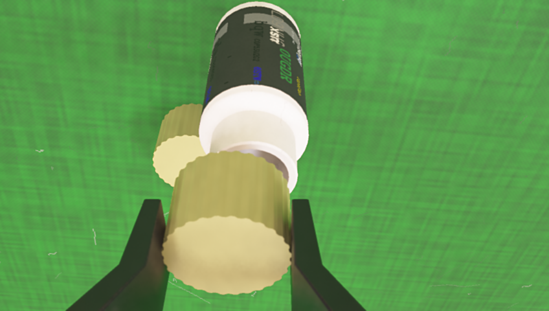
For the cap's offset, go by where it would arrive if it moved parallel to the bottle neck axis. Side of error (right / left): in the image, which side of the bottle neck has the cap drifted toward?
Left
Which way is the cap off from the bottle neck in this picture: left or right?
left
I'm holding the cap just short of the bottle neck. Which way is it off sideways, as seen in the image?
Left.
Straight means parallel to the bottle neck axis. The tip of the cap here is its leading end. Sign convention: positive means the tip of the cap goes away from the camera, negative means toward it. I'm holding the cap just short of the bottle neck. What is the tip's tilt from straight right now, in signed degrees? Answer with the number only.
-2
